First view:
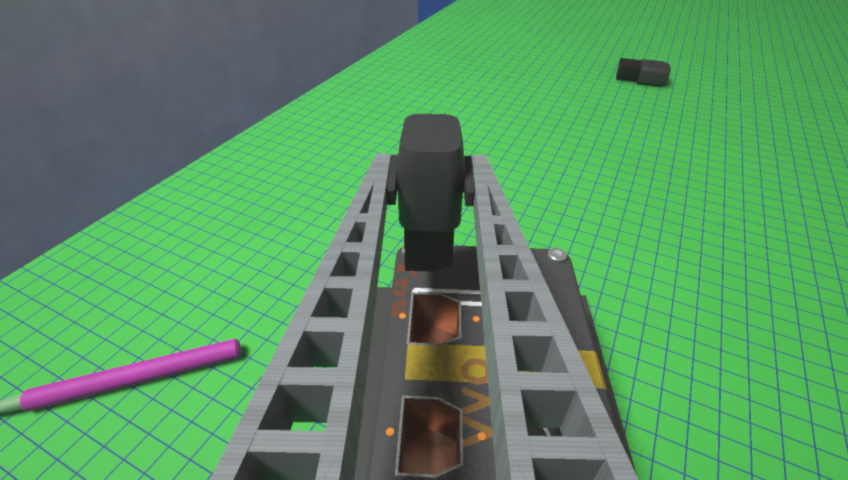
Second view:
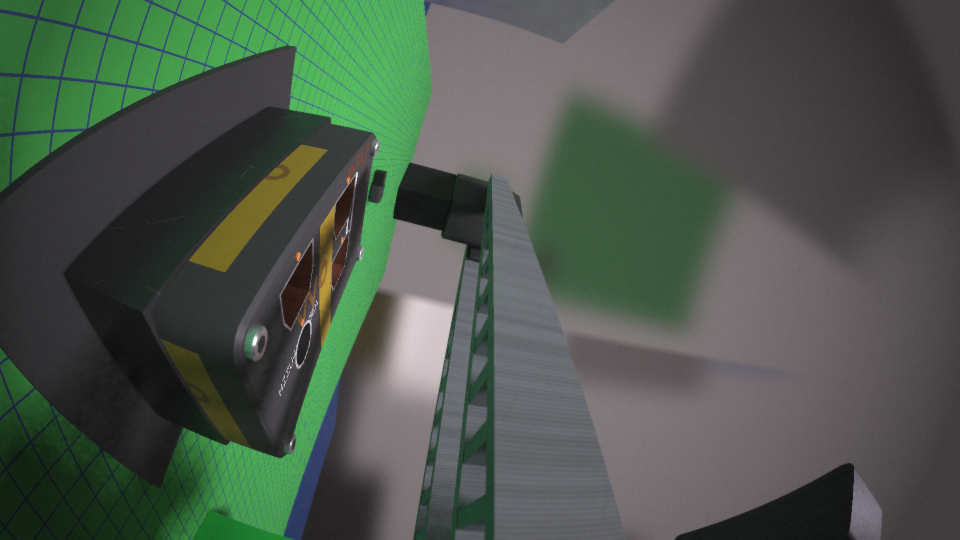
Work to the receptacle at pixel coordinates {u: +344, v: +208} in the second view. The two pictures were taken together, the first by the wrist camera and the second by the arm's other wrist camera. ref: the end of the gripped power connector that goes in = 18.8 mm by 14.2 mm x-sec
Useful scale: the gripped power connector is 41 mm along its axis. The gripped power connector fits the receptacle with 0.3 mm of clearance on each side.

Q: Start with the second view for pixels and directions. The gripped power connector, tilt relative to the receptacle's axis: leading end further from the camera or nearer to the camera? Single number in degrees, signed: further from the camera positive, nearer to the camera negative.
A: -0.1
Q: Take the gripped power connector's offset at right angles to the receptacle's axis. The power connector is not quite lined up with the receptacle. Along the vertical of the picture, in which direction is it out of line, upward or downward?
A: Upward
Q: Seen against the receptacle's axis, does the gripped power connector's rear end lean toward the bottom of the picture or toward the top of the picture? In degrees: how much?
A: Down, 0.2°
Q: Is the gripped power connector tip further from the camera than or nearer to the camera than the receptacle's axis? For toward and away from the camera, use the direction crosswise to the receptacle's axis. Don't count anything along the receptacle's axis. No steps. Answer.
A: Further
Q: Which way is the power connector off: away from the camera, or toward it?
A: away
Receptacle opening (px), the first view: [435, 317]
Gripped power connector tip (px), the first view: [429, 250]
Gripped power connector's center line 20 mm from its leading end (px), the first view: [430, 199]
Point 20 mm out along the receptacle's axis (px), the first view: [436, 273]
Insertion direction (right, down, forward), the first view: [-0.01, 0.75, 0.66]
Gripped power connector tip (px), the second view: [400, 191]
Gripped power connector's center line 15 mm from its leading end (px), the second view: [442, 202]
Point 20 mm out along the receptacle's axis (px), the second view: [403, 222]
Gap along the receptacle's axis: 15.5 mm
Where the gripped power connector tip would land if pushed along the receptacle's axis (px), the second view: [357, 181]
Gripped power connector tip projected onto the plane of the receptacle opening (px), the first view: [428, 284]
